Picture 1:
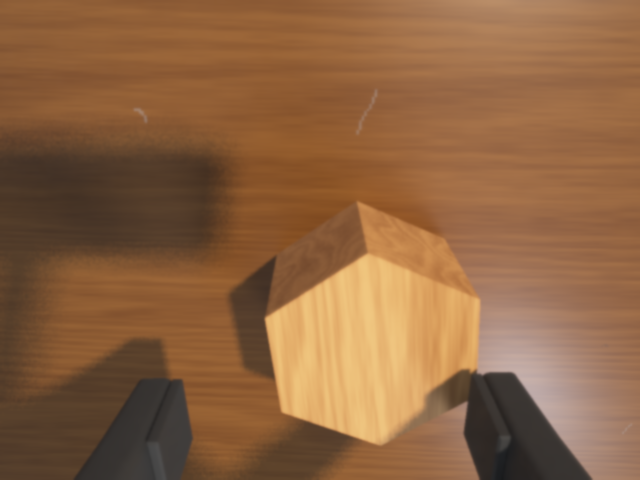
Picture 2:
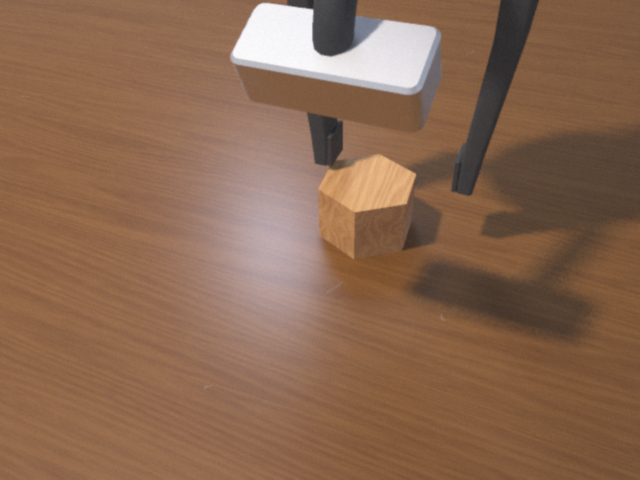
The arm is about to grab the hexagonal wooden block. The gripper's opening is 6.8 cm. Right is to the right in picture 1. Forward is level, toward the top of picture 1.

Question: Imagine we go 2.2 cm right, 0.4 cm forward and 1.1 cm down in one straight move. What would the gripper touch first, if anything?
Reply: The hexagonal wooden block
